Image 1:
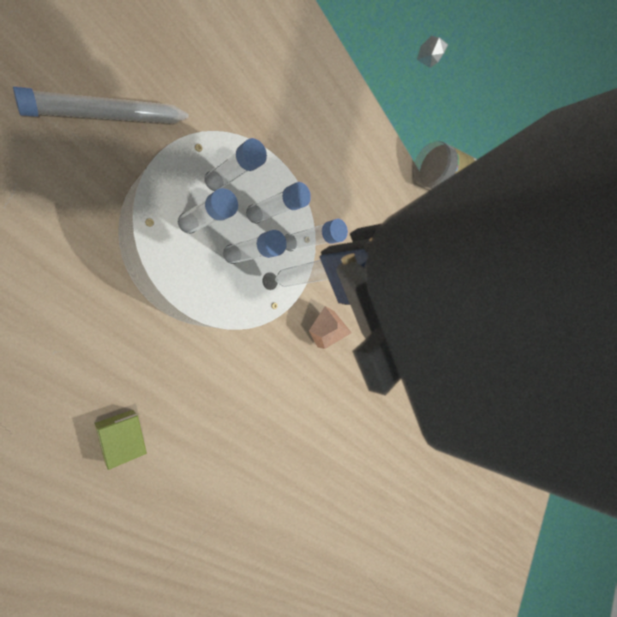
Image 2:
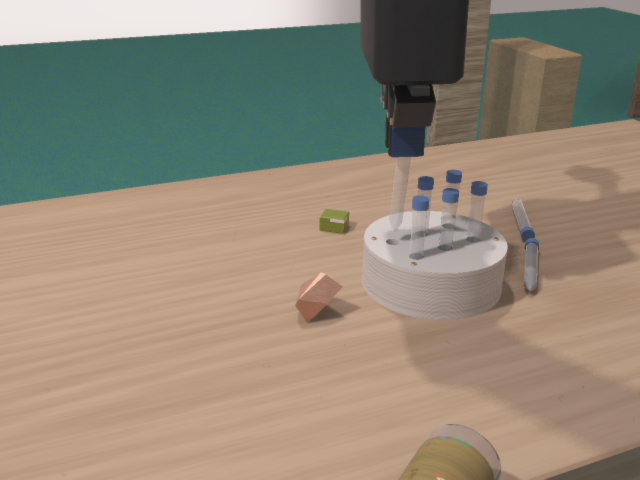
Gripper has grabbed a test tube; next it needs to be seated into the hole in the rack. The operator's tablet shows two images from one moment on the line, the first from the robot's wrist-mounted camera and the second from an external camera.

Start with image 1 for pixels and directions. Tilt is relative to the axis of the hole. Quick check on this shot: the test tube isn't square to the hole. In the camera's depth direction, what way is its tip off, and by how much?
Away from the camera, 2°

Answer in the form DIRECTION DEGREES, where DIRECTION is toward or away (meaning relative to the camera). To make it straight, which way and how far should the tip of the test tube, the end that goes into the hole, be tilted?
toward 2

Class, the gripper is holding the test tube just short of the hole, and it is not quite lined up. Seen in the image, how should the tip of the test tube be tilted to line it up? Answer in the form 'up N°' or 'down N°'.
up 3°

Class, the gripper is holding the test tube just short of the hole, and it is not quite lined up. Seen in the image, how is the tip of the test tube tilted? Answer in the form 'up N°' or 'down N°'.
down 3°
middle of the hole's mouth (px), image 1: [270, 281]
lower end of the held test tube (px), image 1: [276, 279]
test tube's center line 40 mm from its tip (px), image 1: [315, 271]
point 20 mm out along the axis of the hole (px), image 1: [288, 279]
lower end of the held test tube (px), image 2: [394, 231]
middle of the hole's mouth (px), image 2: [392, 241]
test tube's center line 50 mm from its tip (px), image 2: [402, 170]
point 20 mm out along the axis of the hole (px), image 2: [394, 218]
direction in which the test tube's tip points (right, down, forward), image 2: [-0.08, 0.91, 0.42]
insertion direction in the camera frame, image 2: [-0.02, 0.90, 0.44]
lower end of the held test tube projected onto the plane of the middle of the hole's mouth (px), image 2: [393, 241]
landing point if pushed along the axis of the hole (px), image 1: [269, 280]

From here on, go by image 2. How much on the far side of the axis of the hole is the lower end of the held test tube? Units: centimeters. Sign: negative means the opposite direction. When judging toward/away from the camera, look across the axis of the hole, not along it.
0.1
